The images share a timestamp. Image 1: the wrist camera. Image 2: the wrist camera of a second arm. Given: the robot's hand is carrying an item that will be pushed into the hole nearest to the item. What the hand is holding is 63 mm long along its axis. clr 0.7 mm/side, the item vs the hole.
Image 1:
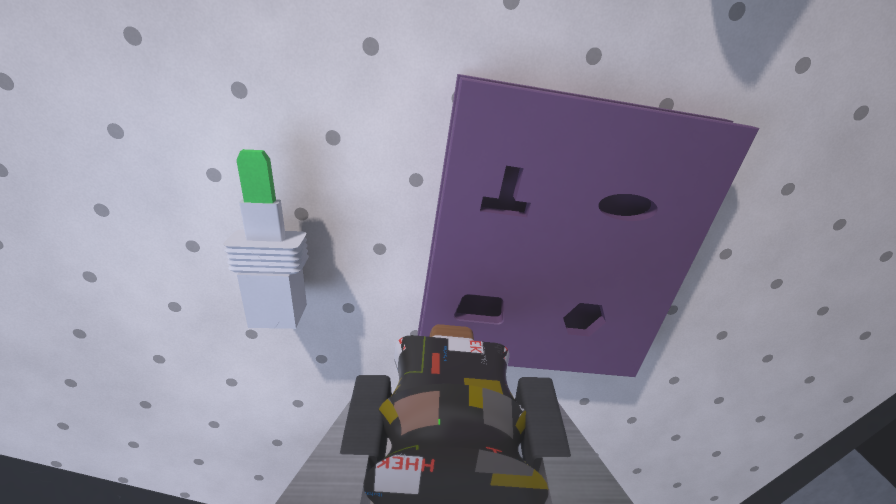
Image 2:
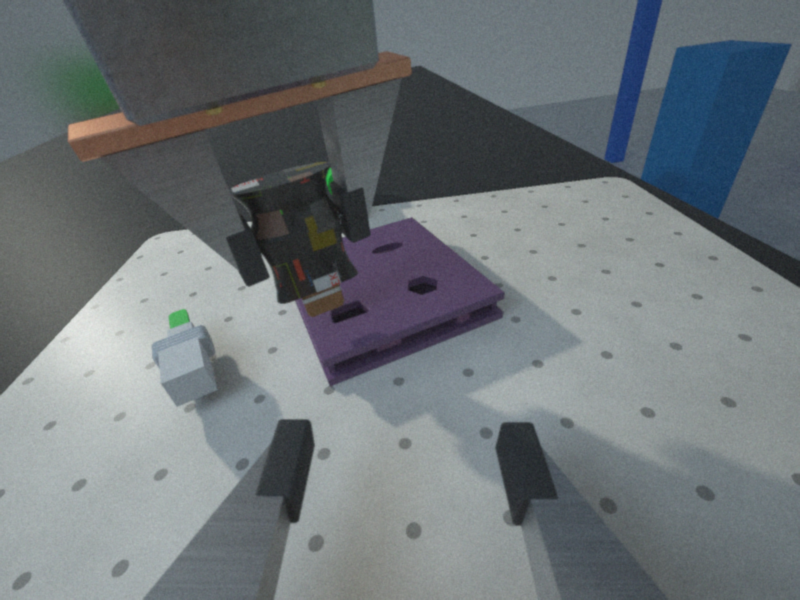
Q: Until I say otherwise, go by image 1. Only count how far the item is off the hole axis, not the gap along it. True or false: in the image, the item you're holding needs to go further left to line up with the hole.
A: False
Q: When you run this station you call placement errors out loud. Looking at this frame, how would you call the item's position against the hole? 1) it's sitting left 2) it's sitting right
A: 1
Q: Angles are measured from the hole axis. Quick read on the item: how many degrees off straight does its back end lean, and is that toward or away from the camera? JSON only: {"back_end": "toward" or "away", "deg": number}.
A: {"back_end": "toward", "deg": 7}
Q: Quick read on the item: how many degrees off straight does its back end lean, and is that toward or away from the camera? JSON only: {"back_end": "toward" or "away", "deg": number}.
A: {"back_end": "toward", "deg": 7}
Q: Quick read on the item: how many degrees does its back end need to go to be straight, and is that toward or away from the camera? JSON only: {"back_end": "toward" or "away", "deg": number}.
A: {"back_end": "away", "deg": 7}
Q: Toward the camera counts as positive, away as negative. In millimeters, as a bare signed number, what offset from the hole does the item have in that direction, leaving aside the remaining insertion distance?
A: -2.2
